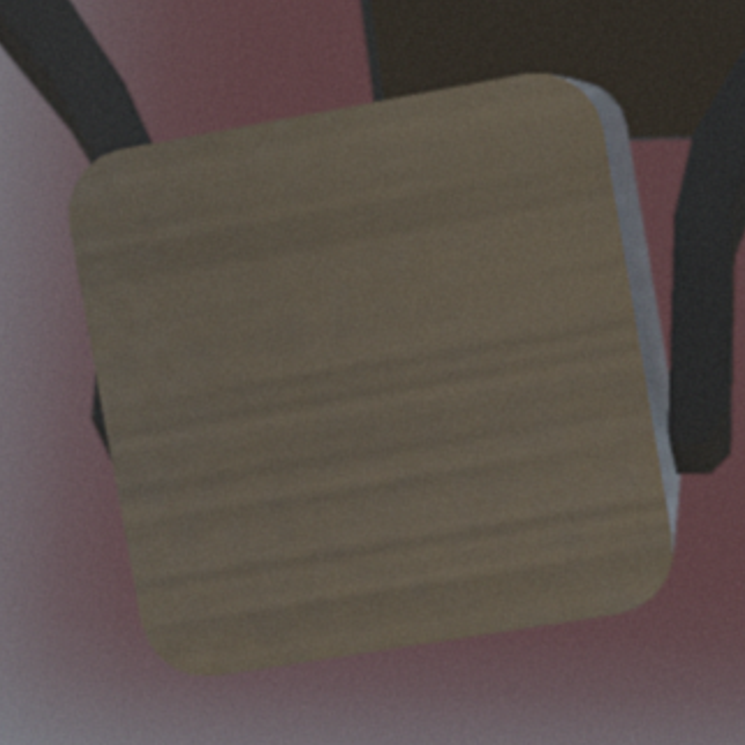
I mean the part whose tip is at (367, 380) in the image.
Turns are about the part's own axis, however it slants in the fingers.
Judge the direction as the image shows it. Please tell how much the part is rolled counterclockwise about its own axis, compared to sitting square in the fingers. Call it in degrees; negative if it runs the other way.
9

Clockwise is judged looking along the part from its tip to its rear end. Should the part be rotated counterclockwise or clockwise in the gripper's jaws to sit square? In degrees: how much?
Clockwise, 9 deg

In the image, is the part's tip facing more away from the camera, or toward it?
Toward
